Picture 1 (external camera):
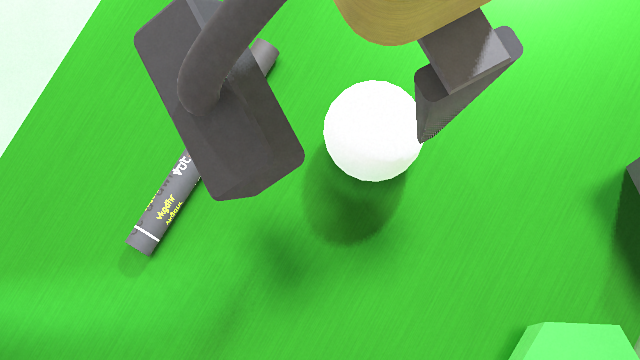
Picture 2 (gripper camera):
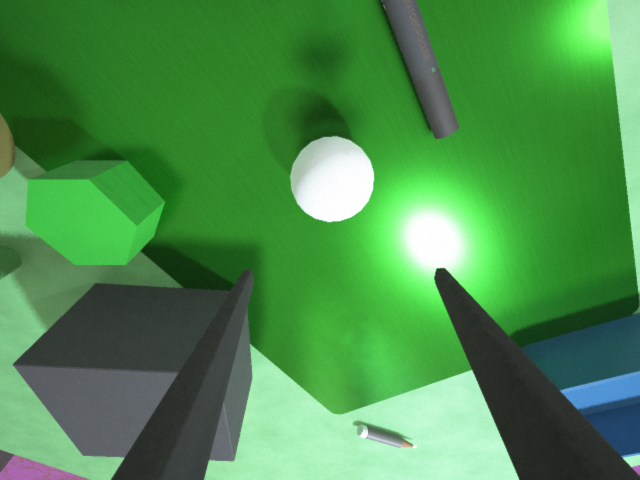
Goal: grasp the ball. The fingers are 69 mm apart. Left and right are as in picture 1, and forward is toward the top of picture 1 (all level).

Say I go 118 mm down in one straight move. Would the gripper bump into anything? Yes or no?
No
